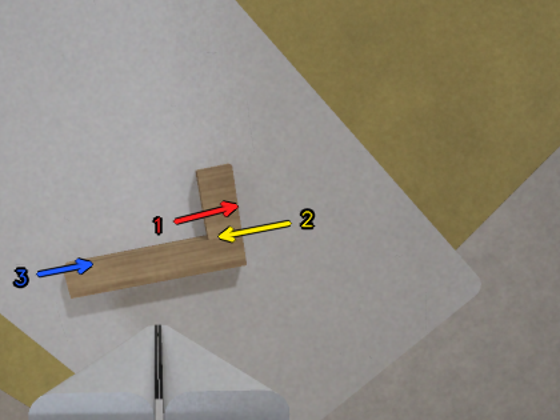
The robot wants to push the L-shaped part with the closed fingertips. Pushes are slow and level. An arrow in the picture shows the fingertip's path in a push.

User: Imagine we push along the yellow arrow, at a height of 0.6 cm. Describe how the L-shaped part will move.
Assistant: It slides along with almost no turn.
